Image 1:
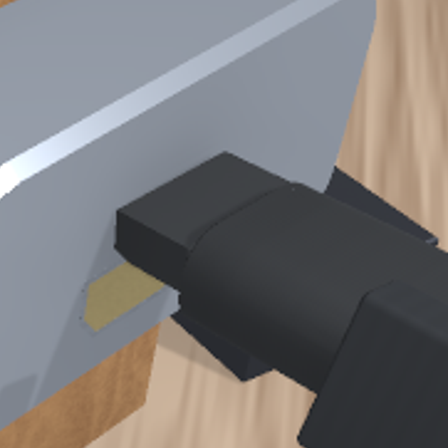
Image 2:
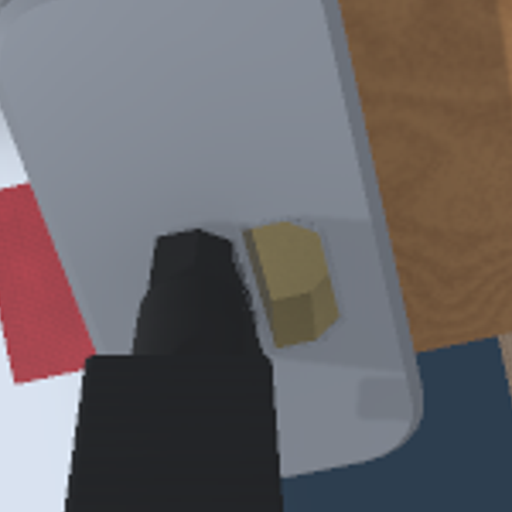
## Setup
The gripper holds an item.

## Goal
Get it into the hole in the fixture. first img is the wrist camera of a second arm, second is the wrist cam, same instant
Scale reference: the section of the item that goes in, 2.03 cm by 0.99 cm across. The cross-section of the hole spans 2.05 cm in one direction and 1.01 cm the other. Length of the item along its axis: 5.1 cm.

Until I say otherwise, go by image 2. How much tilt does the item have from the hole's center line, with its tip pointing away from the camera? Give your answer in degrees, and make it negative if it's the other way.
-4.3
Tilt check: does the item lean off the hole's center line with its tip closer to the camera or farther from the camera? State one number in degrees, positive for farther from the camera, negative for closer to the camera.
-4.3
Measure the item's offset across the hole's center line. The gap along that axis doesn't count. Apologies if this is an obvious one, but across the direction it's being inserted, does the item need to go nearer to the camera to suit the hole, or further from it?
further
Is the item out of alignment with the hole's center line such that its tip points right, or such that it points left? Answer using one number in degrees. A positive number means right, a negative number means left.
3.8
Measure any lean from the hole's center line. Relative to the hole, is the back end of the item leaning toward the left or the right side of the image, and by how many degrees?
Toward the left side, 3.8 degrees
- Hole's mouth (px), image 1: (134, 281)
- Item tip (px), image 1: (167, 210)
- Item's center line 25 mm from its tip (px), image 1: (321, 291)
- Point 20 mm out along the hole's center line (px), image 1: (252, 352)
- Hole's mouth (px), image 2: (294, 283)
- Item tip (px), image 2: (211, 287)
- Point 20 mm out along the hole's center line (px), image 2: (303, 370)
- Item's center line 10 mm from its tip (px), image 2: (207, 333)
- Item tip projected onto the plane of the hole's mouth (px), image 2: (211, 282)
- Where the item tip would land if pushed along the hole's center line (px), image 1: (161, 207)
